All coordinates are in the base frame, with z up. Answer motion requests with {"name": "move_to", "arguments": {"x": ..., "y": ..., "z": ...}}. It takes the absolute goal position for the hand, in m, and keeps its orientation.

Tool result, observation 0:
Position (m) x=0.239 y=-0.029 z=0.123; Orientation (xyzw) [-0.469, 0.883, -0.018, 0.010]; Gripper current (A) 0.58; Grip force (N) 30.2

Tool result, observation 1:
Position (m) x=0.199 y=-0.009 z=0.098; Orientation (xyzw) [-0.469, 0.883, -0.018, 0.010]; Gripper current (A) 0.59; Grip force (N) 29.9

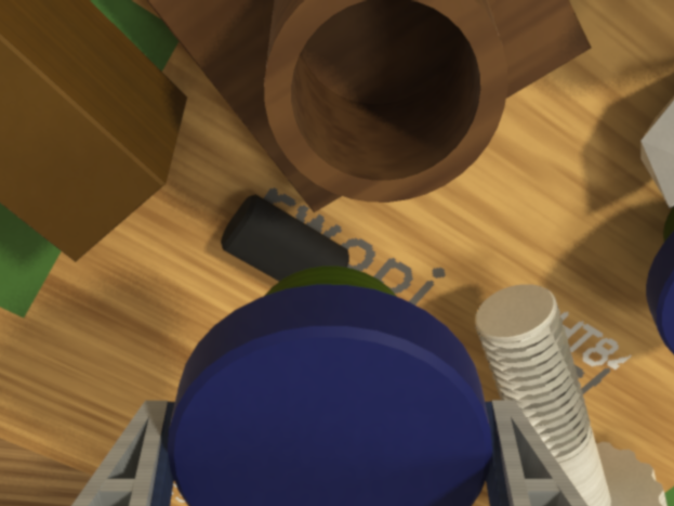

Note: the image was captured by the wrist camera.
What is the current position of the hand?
x=0.199 y=-0.009 z=0.098
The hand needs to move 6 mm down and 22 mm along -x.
{"name": "move_to", "arguments": {"x": 0.177, "y": -0.009, "z": 0.092}}
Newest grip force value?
29.9 N
